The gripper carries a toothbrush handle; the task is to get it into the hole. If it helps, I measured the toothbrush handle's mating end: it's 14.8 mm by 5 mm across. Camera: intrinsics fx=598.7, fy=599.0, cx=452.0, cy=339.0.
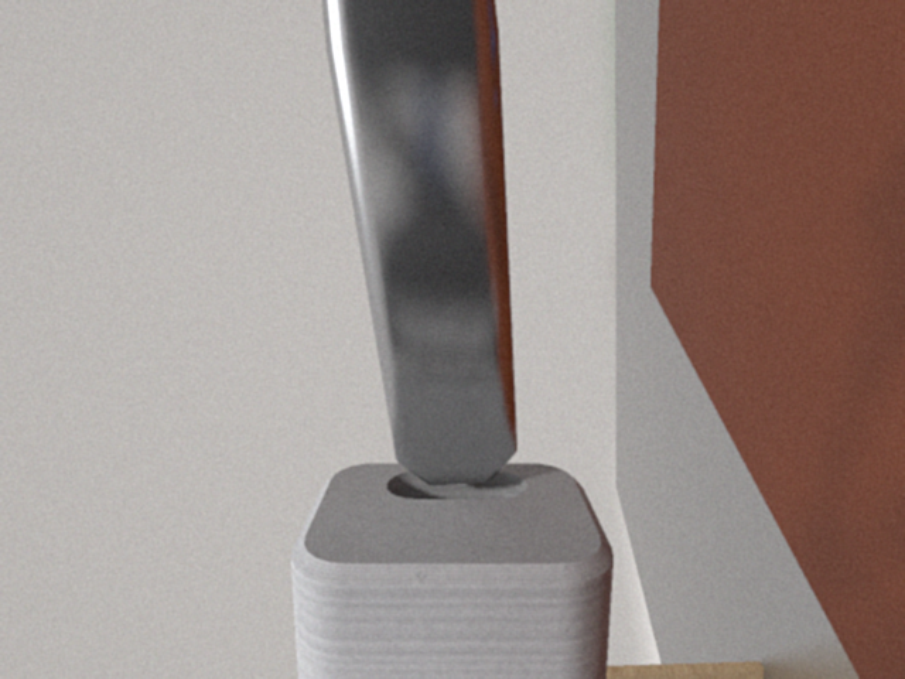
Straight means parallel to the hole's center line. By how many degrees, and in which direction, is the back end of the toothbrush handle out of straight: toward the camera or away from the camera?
17°, toward the camera

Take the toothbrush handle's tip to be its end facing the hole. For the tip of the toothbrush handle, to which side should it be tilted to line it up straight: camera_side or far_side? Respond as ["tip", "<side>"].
["tip", "camera_side"]

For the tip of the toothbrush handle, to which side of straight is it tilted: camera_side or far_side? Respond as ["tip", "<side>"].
["tip", "far_side"]

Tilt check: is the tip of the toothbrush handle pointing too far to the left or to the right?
right

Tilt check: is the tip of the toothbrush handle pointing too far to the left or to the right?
right

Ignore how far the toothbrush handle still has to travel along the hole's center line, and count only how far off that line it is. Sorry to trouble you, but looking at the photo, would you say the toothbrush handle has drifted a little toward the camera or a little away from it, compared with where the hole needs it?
toward
